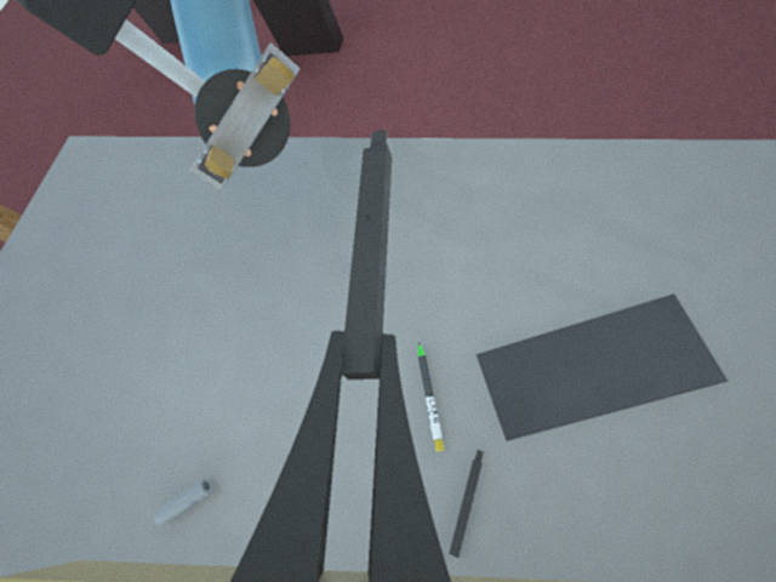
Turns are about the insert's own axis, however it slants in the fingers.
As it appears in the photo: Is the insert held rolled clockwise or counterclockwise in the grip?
counterclockwise
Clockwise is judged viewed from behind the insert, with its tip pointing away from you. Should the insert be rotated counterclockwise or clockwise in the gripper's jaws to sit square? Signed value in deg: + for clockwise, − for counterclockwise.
21
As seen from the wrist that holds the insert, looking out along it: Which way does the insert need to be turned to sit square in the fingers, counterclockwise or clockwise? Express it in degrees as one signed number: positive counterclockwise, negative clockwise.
-21
